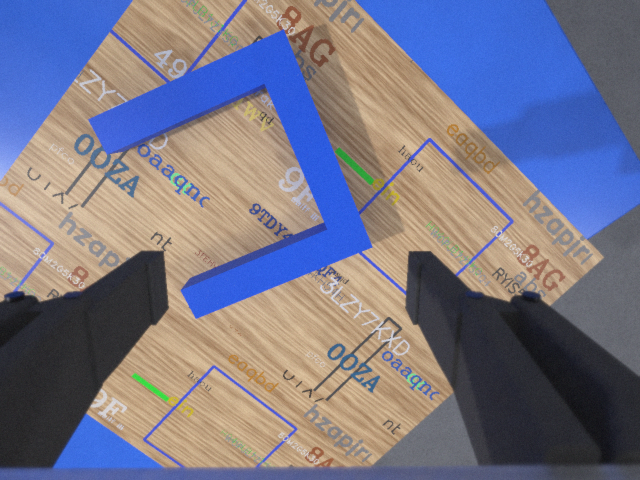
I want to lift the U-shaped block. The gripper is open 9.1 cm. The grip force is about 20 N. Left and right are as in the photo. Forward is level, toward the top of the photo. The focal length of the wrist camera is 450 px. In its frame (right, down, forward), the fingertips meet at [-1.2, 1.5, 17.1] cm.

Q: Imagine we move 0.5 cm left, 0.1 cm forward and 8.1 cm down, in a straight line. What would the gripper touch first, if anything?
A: Nothing

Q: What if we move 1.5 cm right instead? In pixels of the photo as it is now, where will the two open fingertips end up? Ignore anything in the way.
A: [207, 279] and [446, 279]

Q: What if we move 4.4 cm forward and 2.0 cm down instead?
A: [173, 157] and [402, 158]
